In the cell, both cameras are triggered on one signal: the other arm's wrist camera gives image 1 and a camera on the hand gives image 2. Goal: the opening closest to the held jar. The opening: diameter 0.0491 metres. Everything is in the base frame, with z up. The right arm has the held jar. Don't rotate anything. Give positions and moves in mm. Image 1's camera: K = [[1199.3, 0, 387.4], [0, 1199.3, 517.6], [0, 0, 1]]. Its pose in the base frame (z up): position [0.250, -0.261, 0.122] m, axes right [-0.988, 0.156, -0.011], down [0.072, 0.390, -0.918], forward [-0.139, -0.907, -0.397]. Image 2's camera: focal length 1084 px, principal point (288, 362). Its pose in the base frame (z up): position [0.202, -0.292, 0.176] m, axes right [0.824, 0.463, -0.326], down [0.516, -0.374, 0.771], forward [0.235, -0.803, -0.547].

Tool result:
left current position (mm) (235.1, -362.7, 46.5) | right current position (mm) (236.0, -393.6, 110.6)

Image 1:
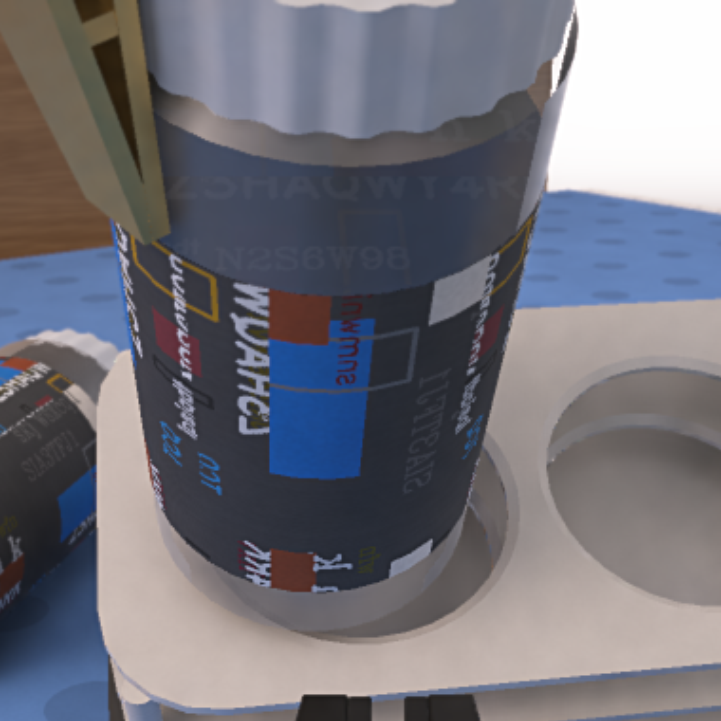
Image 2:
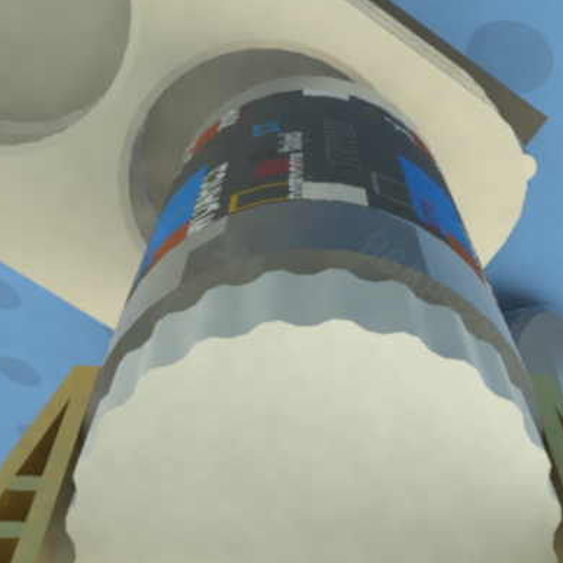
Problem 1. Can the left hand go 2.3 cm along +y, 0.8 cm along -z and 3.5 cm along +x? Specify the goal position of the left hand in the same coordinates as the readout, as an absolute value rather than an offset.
(270.1, -339.7, 38.5)
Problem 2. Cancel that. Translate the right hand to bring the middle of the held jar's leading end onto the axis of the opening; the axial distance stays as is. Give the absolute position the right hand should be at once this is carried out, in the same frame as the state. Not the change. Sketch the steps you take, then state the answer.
Now at (236.0, -393.6, 110.6)
Move by (-8.0, -1.7, 1.2)
x: 236.0 - 8.0 = 228.0
y: -393.6 - 1.7 = -395.3
z: 110.6 + 1.2 = 111.8
Answer: (228.0, -395.3, 111.8)
